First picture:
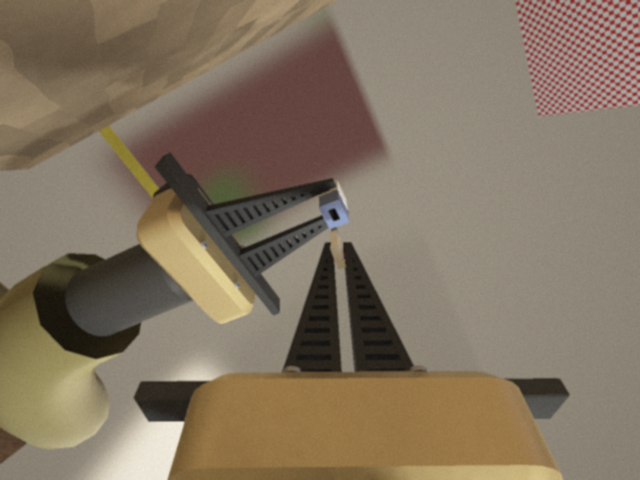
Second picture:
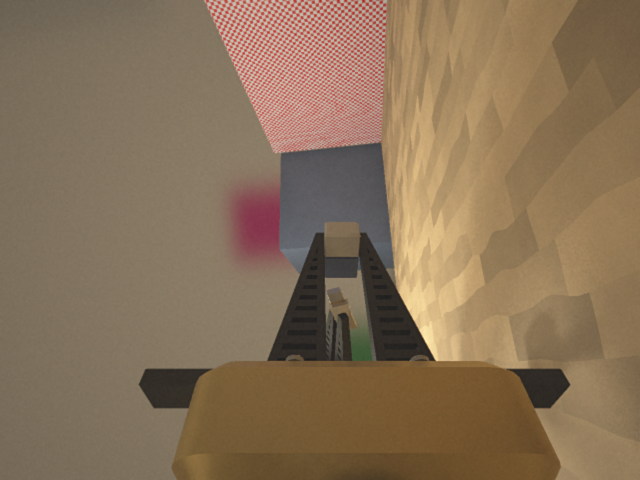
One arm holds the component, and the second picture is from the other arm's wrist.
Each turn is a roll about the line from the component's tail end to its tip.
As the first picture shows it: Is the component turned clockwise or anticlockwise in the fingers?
Anticlockwise

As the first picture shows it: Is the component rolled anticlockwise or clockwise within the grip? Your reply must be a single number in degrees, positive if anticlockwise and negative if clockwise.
19.9

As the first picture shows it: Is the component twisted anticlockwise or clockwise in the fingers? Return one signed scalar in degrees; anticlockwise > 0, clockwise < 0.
19.9

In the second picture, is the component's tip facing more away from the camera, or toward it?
Toward
